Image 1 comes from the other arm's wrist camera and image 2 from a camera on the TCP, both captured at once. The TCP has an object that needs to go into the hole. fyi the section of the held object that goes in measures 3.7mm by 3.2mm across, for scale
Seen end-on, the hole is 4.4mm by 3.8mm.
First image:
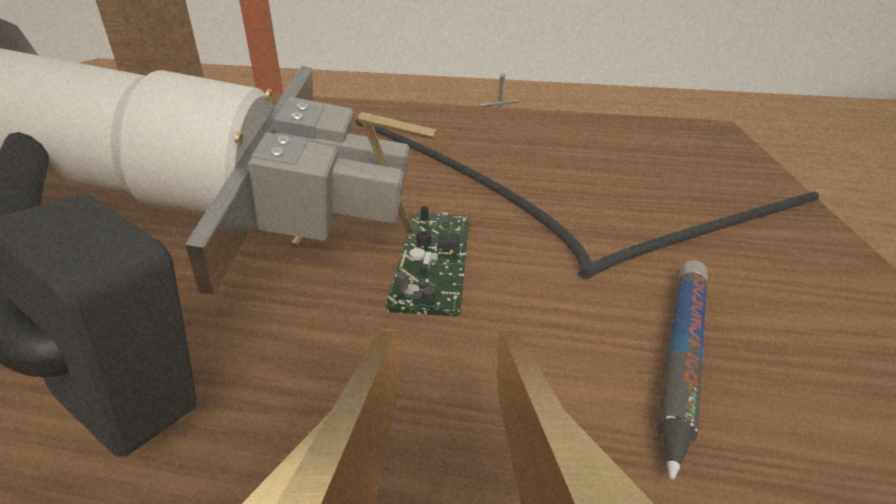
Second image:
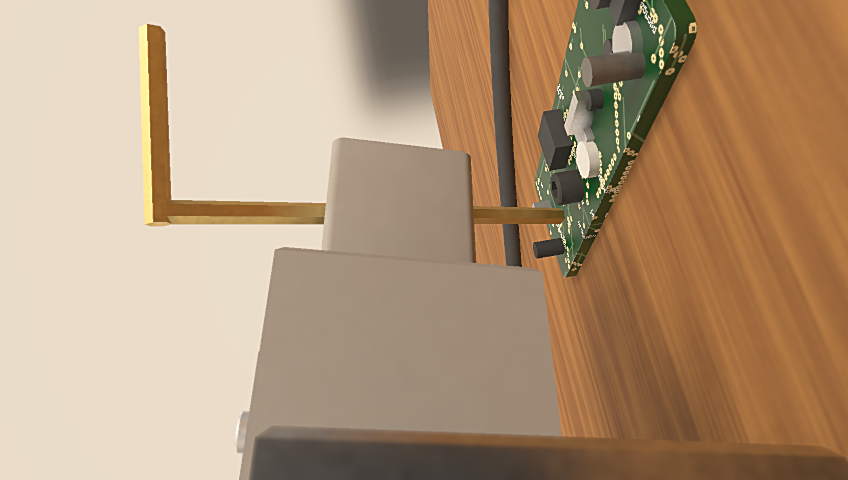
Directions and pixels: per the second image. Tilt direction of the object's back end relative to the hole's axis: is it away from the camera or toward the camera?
Toward

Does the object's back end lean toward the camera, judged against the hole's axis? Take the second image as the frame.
Yes

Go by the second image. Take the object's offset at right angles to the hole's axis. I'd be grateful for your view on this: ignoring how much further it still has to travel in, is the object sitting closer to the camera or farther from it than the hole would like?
closer

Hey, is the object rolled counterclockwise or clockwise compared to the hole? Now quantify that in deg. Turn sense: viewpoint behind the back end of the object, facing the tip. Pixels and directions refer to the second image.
Unclear from this view: probably between 31° clockwise and 2° clockwise. A closer look or another angle would help.

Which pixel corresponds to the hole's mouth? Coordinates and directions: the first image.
[423, 233]

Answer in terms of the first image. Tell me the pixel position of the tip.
[409, 231]

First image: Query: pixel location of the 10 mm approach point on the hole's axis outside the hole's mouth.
[423, 216]

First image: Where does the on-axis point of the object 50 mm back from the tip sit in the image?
[386, 171]

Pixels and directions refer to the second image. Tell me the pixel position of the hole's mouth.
[554, 189]

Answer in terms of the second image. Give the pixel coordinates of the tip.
[560, 216]

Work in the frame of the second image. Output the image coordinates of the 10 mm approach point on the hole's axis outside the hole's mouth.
[511, 196]

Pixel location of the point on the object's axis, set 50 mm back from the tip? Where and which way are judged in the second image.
[353, 213]

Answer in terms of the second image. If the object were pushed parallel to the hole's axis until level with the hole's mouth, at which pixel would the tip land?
[563, 215]

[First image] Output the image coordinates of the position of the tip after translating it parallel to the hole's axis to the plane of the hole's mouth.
[409, 233]
